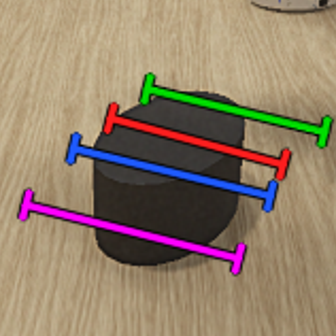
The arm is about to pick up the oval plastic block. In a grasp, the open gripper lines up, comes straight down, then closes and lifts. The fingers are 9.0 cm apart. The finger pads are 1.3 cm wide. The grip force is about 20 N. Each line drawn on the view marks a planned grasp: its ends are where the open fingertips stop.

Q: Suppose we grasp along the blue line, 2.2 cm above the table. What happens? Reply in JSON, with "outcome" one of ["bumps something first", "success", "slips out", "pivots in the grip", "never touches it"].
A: {"outcome": "success"}
